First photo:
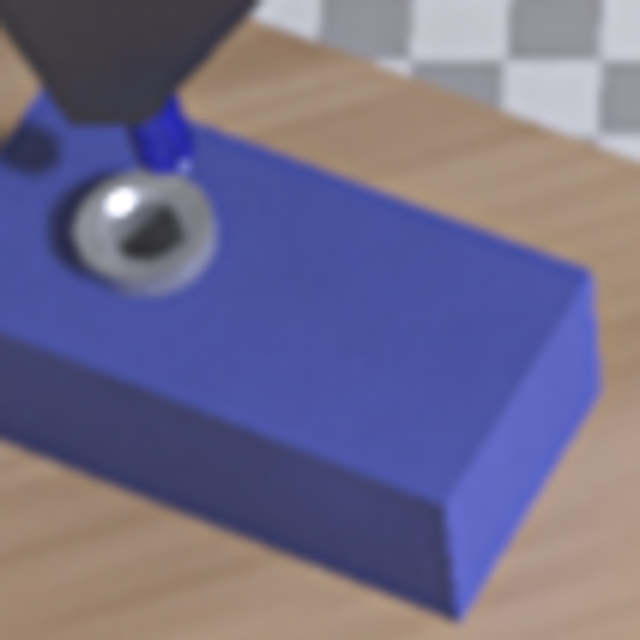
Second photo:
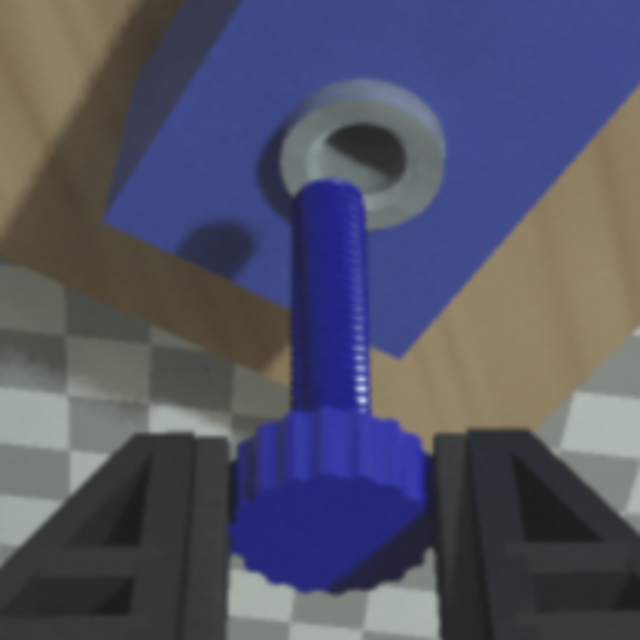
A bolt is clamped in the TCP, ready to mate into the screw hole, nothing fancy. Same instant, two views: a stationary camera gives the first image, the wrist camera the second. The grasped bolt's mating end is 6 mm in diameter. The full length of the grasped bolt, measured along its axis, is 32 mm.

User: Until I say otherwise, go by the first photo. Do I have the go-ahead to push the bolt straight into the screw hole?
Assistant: Not yet. Tilt the bolt's rear end 5 degrees right and 4 degrees to the far side, pivoting on its tip. Move the bolt 3.3 mm left and 1.7 mm to the near side. Then slide it straight in.
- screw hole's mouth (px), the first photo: (144,225)
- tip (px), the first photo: (166,152)
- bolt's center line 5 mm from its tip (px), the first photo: (156,125)
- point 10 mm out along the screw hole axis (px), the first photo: (133,163)
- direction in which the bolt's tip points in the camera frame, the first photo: [0.07, 0.60, 0.79]
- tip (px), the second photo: (328,203)
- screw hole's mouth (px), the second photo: (361,166)
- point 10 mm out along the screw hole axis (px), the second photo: (354,245)
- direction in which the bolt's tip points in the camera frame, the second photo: [0.01, -0.80, 0.60]
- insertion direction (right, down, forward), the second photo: [0.09, -0.74, 0.66]
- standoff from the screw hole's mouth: 8.6 mm
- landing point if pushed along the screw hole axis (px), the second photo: (336,136)
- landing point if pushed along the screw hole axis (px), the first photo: (175,205)
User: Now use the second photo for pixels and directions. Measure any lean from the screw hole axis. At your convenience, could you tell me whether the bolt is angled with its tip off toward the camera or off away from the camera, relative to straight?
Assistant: Toward
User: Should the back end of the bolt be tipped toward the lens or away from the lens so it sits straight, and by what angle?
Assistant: Toward the lens, 4°
